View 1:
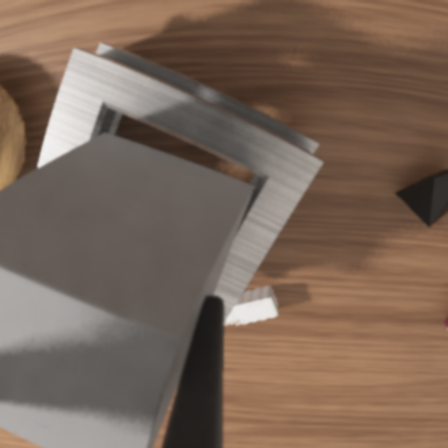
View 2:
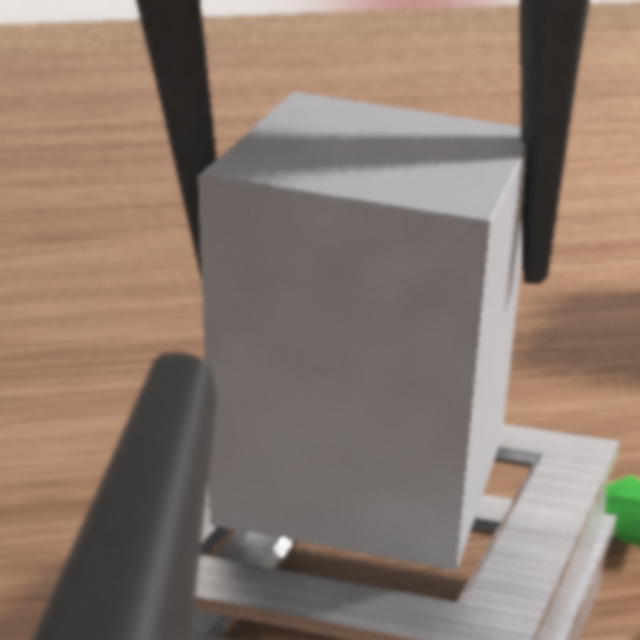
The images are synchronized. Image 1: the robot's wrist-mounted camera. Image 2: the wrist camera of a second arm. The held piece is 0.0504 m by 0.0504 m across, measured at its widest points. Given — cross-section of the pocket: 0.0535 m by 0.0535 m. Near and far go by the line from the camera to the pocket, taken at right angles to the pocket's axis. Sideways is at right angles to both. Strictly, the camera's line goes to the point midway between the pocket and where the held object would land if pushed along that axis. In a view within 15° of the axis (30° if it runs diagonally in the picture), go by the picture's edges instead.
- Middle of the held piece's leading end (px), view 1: x=157, y=226
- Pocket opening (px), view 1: x=152, y=212
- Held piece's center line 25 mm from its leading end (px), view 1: x=127, y=263
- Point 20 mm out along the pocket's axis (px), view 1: x=134, y=241
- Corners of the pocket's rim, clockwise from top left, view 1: x=106, y=108, x=261, y=178, x=195, y=301, x=64, y=244
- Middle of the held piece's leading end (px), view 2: x=365, y=479
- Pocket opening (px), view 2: x=379, y=500
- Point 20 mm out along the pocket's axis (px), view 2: x=373, y=419
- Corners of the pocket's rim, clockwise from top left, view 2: x=316, y=423, x=533, y=456, x=456, y=596, x=205, y=549
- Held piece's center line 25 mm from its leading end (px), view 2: x=370, y=379
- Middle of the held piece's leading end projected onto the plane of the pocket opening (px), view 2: x=366, y=491
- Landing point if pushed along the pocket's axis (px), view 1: x=160, y=222
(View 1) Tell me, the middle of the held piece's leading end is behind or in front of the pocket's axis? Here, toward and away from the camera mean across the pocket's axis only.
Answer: Behind
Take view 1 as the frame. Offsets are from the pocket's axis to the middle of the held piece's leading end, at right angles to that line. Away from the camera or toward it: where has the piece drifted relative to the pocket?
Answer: Away from it
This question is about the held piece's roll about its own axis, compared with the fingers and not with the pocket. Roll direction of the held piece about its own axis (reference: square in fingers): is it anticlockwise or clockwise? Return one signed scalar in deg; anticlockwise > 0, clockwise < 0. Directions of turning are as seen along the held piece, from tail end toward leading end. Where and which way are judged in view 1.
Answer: -22.7
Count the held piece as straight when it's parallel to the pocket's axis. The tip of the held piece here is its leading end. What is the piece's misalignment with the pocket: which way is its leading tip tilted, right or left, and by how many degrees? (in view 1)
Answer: Right, 6.2 degrees
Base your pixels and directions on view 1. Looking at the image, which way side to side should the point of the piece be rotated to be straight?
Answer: Left
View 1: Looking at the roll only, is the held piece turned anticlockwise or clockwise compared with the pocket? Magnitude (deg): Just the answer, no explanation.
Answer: 7.2° anticlockwise
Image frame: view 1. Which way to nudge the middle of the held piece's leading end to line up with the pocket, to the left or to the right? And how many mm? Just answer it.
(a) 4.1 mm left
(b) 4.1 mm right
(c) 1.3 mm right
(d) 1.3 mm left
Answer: a
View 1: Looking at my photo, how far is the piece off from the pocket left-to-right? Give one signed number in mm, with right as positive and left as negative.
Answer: +4.1 mm
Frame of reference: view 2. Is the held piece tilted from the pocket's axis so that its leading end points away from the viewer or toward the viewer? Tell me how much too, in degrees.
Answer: 2.5° away
